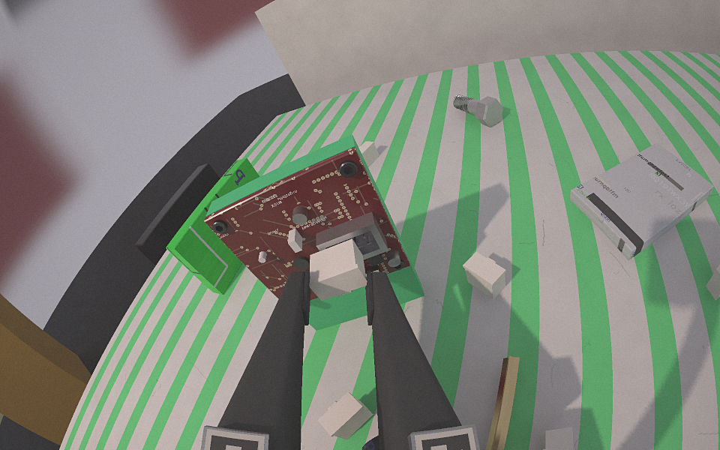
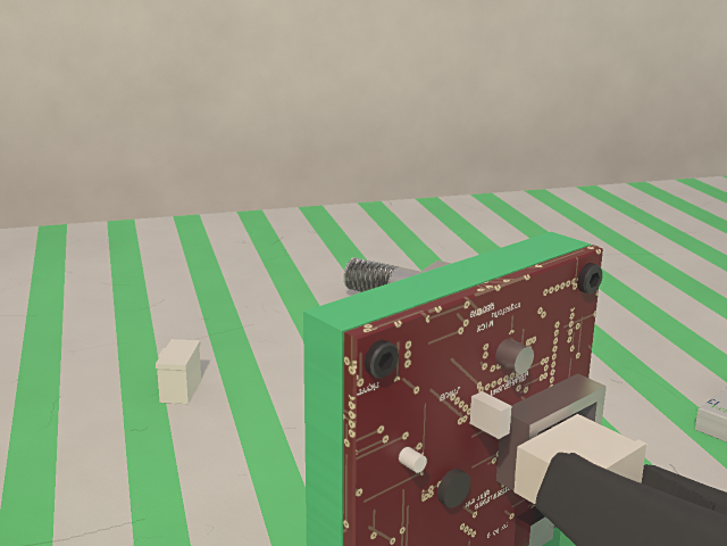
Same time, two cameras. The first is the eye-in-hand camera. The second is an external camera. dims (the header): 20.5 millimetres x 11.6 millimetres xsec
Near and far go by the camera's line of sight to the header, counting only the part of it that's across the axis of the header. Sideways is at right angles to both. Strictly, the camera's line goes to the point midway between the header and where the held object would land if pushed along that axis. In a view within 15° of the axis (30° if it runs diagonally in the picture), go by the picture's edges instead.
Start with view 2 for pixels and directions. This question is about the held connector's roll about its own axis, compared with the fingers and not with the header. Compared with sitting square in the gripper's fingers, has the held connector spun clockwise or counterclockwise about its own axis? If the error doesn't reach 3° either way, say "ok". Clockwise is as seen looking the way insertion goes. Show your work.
Across its leading end, its midline runs from (543, 473) to (547, 429)
Square in the fingers, that would run from (536, 475) to (554, 427)
So it's rolled about 26° counterclockwise
Final answer: Counterclockwise
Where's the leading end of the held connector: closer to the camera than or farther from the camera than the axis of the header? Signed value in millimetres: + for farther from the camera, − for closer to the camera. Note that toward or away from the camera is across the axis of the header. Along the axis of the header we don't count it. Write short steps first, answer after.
View 2: leading end at (545, 451), header at (566, 439)
View 1: leading end at (336, 254), header at (353, 248)
Let g be the gap along the axis, d the offset away from view 2's camera, and s the offset downward in view 2
s ≈ 4.2 mm
In view 2 it looks -2.8 mm out along the axis: 0.87 g + 0.49 d - 0.01 s = -2.8
In view 1 it looks -7.4 mm across the axis (right is positive): 0.95 d - 0.31 s = -7.4
Solving: g = 0.4 mm, d = -6.4 mm
Final answer: -6.4
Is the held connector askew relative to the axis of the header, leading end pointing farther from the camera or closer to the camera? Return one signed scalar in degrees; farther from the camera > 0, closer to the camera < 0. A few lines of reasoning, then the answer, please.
Leading end at (545, 451)
10 mm back along its center line: (584, 472)
If it were straight, that would be at (584, 472)
The difference has a component of 0.0 px closer to the camera
At about 2.37 px/mm, that's 0.0 / 2.37 = 0.0 mm
Its rear end leans asin(0.0 / 10) = 0° that way
Final answer: 0
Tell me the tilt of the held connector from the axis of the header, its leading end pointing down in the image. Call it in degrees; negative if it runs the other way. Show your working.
Leading end at (545, 451)
10 mm back along its center line: (584, 472)
If it were straight, that would be at (584, 472)
The difference has a component of 0.0 px down in the image
At about 4.94 px/mm, that's 0.0 / 4.94 = 0.0 mm
Its rear end leans asin(0.0 / 10) = 0° that way
Final answer: 0
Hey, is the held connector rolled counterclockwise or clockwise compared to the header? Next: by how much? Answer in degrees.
1° counterclockwise
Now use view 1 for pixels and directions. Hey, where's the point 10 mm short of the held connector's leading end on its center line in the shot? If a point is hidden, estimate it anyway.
(337, 272)
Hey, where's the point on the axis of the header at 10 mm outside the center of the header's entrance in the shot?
(355, 265)
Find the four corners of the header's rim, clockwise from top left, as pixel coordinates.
(325, 248), (370, 230), (380, 248), (337, 264)
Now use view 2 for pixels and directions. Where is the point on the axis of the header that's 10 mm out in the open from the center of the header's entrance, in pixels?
(604, 459)
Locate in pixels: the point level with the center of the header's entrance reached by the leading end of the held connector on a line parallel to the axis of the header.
(543, 450)
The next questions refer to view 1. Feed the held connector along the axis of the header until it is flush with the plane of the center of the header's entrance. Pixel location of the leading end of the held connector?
(336, 253)
